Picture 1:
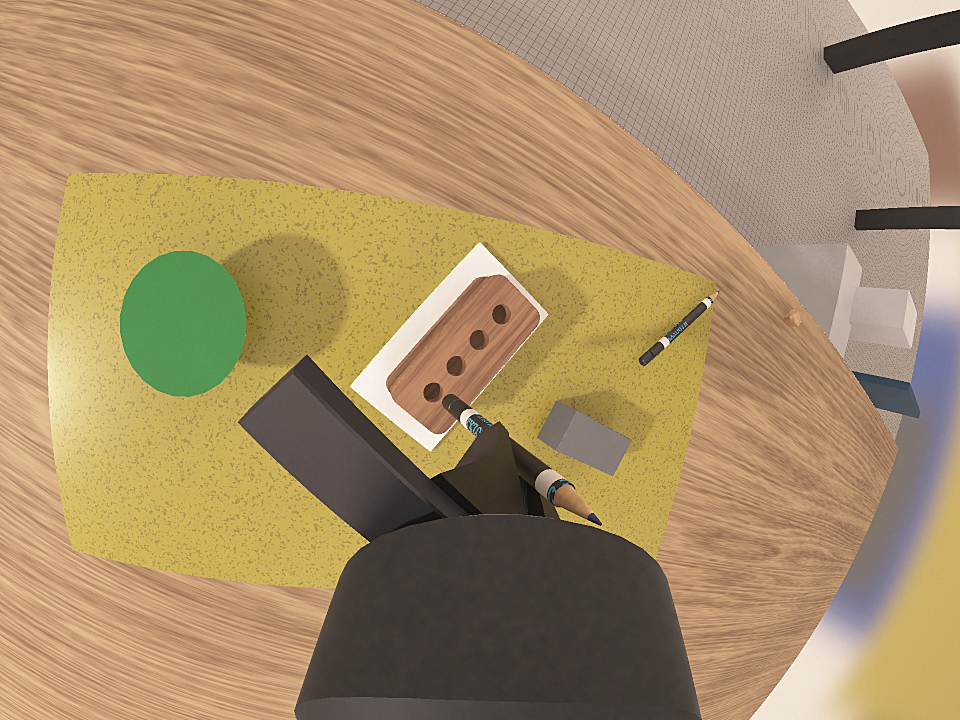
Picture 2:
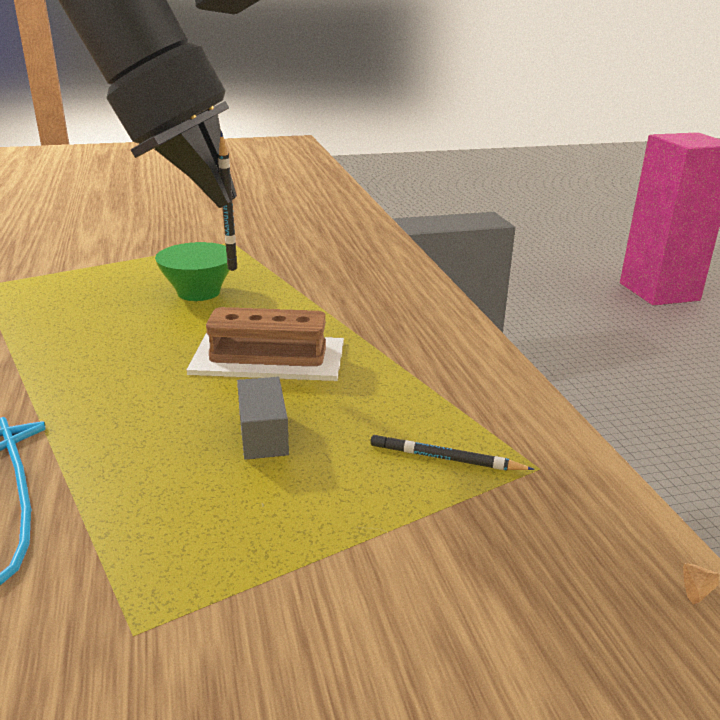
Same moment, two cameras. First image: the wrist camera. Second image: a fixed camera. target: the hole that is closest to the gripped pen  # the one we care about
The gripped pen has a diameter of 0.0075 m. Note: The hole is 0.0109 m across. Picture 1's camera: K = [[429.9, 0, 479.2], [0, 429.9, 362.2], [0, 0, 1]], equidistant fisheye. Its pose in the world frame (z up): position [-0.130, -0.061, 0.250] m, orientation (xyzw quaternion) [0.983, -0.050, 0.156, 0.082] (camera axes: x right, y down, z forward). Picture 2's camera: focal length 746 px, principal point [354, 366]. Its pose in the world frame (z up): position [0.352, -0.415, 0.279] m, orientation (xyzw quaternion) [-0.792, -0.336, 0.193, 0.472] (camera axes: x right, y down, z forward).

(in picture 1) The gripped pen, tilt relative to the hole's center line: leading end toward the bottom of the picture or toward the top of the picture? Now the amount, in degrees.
3.7° up
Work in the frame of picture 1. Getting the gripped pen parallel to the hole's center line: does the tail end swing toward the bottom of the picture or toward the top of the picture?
up
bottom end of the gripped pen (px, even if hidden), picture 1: [449, 401]
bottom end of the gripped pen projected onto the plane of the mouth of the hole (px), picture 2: [235, 315]
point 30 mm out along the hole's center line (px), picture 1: [447, 406]
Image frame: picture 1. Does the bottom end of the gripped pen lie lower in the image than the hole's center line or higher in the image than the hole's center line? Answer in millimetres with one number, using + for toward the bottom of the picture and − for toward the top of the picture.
-4.3
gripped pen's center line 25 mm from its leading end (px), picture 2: [230, 238]
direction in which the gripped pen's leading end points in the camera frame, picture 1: [-0.40, -0.20, 0.89]
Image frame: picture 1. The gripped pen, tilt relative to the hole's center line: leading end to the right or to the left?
left
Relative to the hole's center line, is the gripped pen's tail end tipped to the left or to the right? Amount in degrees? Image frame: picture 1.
5.3° right
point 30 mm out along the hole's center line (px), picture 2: [229, 280]
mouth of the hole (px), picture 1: [433, 392]
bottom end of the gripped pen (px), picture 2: [232, 269]
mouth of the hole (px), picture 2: [231, 316]
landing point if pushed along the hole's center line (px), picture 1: [431, 384]
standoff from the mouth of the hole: 37.9 mm
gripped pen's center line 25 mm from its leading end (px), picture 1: [471, 419]
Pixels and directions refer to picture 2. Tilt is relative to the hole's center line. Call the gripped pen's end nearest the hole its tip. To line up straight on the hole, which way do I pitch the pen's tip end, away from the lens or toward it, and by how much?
Toward the lens, 6.5°
